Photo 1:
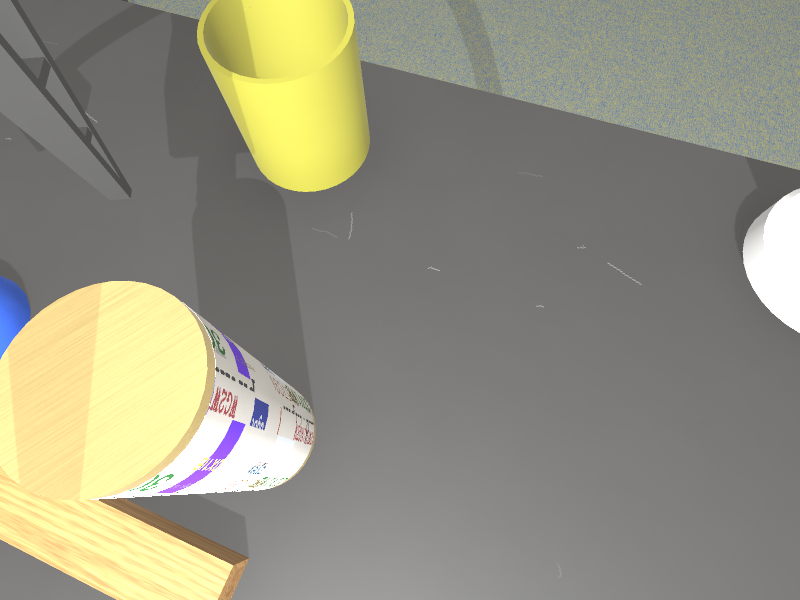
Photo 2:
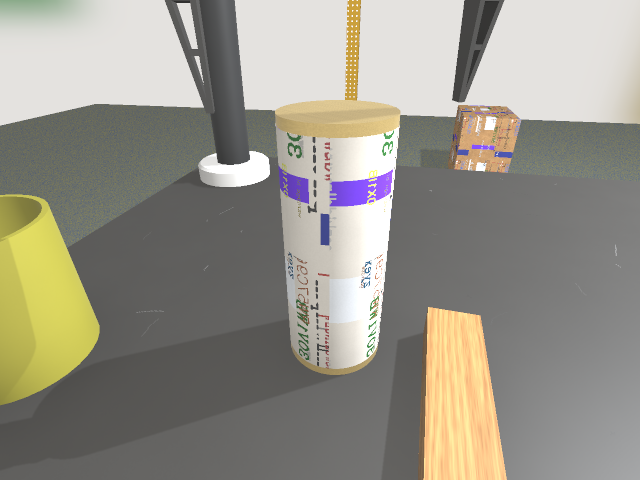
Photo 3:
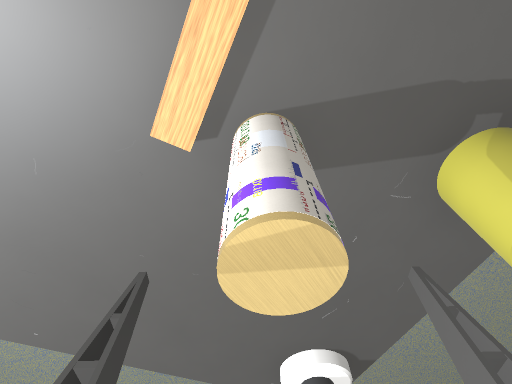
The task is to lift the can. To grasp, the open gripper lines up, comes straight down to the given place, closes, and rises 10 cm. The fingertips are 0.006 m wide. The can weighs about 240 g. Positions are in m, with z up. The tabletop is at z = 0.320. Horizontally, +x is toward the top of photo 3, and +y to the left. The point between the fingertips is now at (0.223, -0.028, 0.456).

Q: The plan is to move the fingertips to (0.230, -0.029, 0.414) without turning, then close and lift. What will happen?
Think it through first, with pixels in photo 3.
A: Open fingertips: (171, 203) and (377, 200)
Their height above the table: 0.094 m
Way in: clear.
The fingers overlap it by 0.040 m from their tips.
Width at the pads: 0.052 m
Once gripped, the pads press on it about 5° from head-on.
Weight: about 240 g
Center of mass: (272, 189), 0.008 m horizontally from the middle of where it's gripped
The pads can hold that.
Answer: It's held firmly, and lifts cleanly.
